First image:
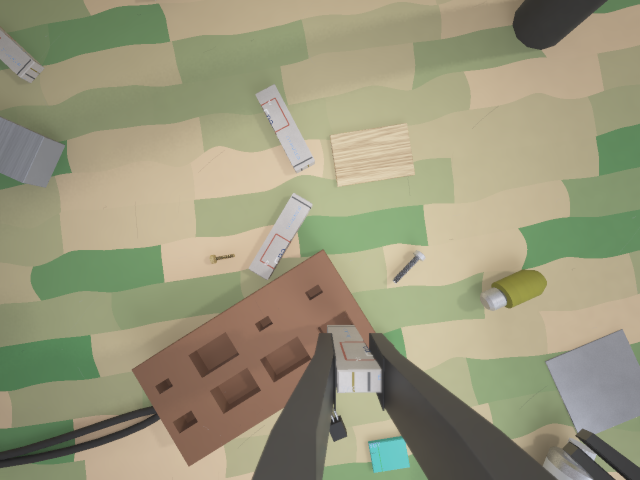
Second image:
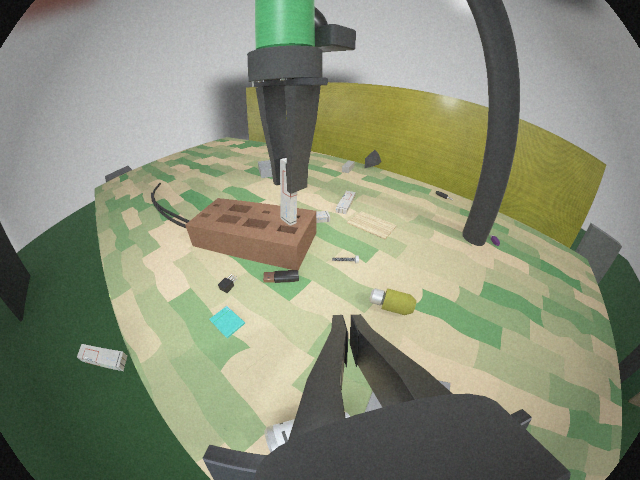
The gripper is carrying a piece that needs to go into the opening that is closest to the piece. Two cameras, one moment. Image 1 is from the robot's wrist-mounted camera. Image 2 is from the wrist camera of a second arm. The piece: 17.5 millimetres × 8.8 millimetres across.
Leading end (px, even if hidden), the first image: (340, 331)
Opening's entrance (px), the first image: (336, 328)
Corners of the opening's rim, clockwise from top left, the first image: (317, 328), (344, 311), (354, 327), (327, 344)
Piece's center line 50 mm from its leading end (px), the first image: (352, 361)
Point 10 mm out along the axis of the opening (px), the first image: (336, 332)
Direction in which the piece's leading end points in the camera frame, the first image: [-0.02, 0.05, 1.00]
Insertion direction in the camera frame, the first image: [0.02, 0.02, 1.00]
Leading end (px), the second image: (288, 221)
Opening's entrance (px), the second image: (287, 228)
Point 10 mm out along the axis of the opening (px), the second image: (286, 221)
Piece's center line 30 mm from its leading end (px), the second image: (288, 197)
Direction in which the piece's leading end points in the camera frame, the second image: [-0.08, 0.79, 0.61]
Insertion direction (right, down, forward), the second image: [-0.02, 0.80, 0.60]
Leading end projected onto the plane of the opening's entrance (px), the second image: (289, 229)
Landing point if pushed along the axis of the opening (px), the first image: (339, 326)

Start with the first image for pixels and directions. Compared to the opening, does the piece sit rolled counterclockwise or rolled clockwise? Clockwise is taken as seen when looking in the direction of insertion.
Clockwise

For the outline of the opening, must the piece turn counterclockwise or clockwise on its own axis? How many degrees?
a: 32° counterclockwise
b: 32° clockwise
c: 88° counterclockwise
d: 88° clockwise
a

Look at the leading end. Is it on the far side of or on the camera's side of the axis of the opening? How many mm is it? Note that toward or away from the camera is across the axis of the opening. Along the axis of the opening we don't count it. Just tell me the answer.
Camera's side, 0.4 mm

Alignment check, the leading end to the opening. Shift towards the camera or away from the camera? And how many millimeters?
Away, 0.4 mm

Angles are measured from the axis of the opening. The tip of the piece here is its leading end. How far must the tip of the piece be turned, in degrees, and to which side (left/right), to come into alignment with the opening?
3 degrees, right

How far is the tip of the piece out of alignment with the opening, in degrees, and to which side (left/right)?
3 degrees, left
